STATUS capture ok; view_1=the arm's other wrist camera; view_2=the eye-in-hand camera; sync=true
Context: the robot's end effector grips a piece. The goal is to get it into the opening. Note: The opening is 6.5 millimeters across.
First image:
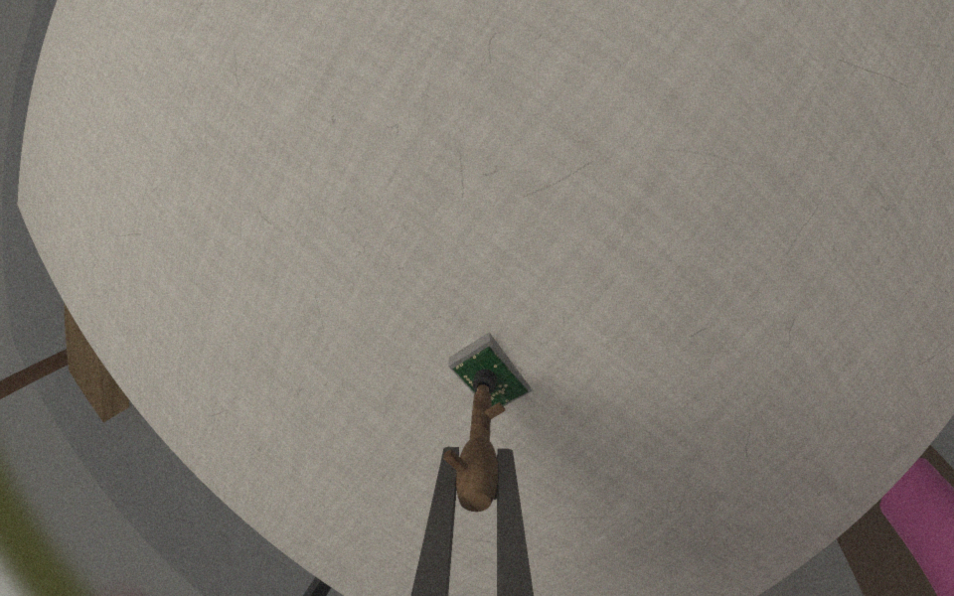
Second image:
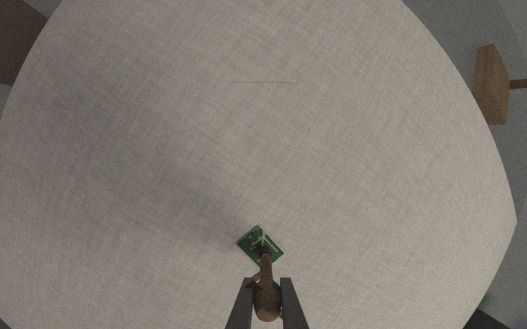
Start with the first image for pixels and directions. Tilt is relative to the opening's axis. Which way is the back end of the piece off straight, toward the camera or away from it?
Toward the camera, by 4°.
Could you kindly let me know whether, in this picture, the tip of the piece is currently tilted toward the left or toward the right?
The tip is tilted toward the left.
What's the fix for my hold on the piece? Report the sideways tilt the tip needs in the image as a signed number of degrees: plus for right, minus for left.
5°
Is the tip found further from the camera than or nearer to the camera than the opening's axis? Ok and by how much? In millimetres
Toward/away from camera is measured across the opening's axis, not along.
0.0 mm
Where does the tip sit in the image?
[483, 389]
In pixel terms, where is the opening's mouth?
[483, 386]
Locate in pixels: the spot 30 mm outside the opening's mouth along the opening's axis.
[474, 427]
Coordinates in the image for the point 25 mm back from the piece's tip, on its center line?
[481, 420]
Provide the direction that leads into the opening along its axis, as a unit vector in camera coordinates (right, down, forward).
[0.14, -0.40, 0.91]
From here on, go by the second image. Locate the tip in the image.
[265, 256]
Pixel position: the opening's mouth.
[265, 255]
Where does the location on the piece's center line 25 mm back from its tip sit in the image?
[266, 271]
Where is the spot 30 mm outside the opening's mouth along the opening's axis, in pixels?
[269, 271]
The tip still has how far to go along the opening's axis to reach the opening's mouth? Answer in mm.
2.0 mm
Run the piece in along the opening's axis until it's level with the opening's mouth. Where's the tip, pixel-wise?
[265, 255]
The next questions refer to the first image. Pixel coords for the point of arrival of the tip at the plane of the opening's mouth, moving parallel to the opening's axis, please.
[483, 387]
